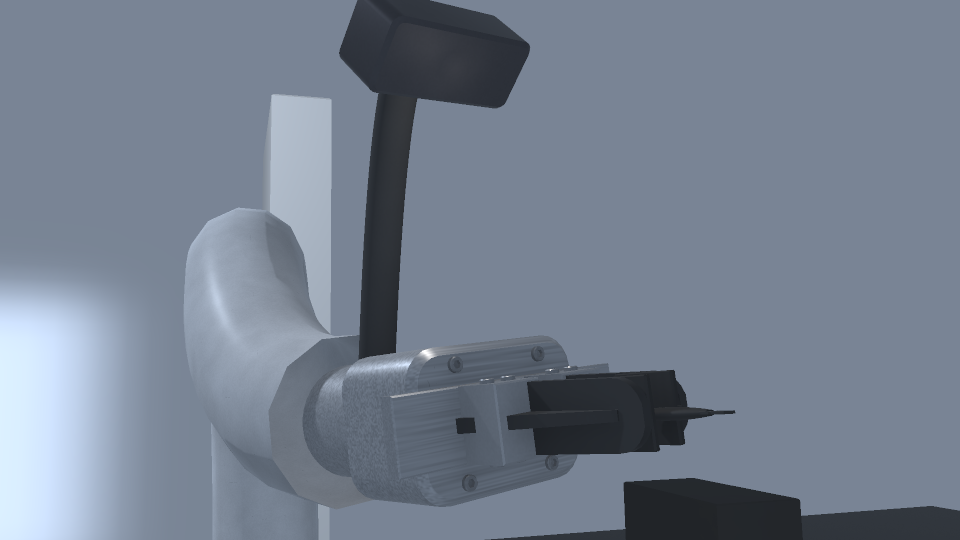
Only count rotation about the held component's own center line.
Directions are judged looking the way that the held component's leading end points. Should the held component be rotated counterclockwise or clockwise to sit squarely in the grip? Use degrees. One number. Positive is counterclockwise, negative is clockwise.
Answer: -6
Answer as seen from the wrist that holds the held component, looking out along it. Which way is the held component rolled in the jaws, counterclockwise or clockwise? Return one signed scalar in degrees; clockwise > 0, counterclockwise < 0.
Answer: -6
